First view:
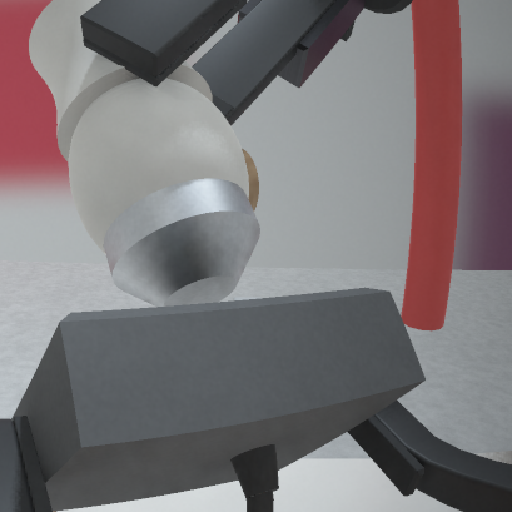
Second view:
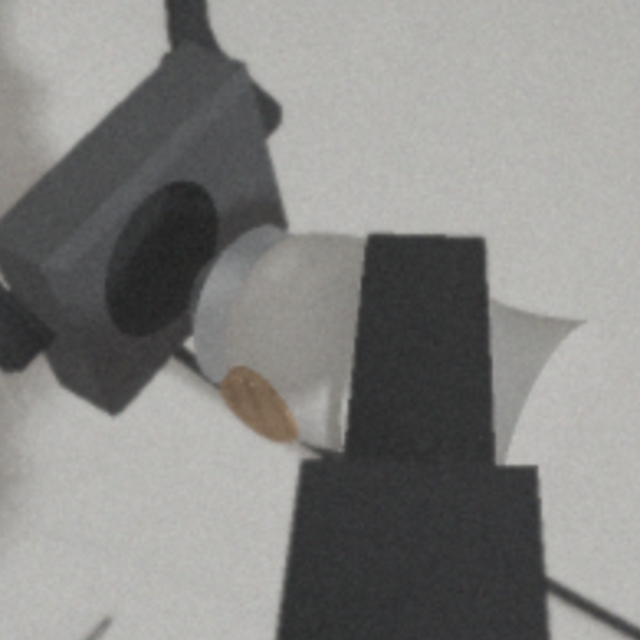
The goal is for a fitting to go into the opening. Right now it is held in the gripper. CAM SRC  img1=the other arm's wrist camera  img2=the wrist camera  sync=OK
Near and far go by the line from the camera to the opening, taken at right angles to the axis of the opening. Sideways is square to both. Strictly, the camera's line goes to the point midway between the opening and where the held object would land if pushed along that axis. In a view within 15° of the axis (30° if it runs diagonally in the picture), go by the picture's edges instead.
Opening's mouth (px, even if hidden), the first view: (224, 350)
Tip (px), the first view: (200, 295)
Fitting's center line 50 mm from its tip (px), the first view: (116, 76)
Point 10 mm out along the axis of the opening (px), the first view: (206, 292)
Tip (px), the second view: (214, 293)
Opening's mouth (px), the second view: (163, 259)
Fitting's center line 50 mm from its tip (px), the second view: (482, 399)
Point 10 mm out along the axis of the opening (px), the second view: (209, 281)
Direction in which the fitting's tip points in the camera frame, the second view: [-0.83, -0.33, 0.45]
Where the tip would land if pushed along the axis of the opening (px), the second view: (166, 269)
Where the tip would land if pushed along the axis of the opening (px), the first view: (219, 356)

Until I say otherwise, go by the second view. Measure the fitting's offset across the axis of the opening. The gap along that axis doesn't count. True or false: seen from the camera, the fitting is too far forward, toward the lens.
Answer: False

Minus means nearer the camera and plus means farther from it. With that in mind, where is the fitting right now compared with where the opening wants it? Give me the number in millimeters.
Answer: +1.8 mm

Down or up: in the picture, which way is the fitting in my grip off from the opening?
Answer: down

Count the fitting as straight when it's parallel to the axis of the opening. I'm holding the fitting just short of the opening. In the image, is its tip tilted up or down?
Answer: Down

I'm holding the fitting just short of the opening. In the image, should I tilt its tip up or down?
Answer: Up

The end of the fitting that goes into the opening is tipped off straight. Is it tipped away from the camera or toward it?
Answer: away

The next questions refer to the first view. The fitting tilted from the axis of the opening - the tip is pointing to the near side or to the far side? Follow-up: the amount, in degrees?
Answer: Far side, 4°
